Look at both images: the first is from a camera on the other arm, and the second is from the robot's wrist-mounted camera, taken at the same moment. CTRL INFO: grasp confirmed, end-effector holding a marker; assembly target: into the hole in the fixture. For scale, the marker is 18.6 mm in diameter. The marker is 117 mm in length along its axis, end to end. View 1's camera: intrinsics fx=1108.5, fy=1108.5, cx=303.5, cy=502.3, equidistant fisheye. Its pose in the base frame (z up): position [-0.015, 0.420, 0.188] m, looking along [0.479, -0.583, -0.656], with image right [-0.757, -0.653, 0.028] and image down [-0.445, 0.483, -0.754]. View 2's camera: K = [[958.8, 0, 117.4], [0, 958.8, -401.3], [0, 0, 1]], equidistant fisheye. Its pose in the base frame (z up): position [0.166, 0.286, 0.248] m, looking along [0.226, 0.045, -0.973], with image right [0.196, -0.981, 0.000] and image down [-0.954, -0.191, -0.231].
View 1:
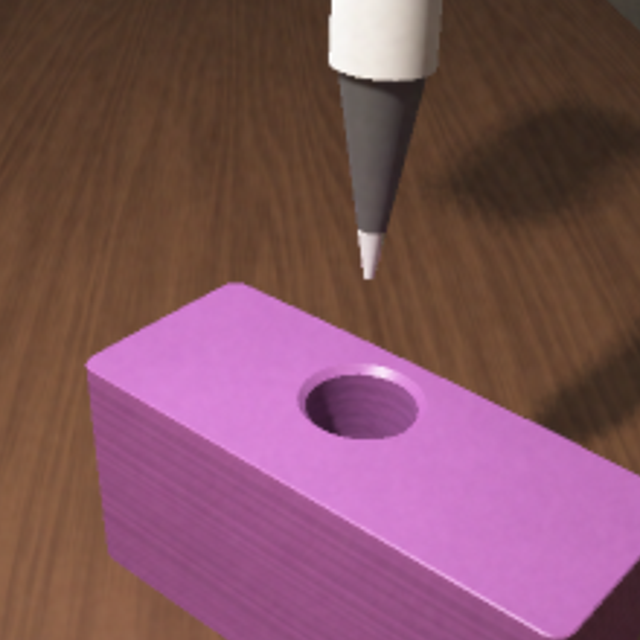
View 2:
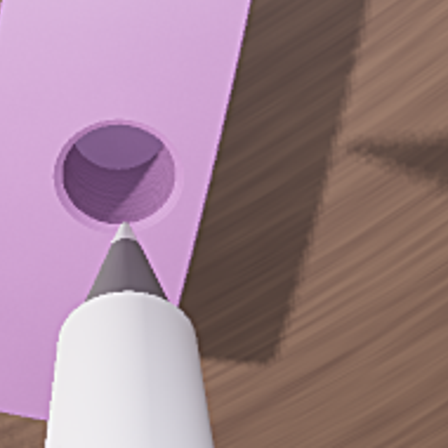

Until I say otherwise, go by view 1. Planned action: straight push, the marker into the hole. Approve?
Yes. It's lined up and straight, so slide it straight in.
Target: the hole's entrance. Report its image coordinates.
(362, 400)
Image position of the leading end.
(369, 277)
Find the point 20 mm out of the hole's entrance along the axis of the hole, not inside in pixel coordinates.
(368, 316)
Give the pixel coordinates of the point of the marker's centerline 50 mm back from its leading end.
(385, 25)
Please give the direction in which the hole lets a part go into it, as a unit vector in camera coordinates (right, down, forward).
[-0.03, 0.75, 0.66]
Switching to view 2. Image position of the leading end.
(125, 227)
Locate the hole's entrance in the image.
(118, 178)
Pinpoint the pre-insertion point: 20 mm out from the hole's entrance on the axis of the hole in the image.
(119, 215)
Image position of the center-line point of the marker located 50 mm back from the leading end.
(127, 371)
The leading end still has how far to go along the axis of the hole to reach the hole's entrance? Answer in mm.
27.9 mm
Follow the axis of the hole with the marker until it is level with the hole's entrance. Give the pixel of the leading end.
(124, 174)
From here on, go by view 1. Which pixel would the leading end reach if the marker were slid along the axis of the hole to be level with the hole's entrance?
(360, 396)
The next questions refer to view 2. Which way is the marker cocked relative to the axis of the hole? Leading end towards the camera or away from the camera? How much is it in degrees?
0 deg
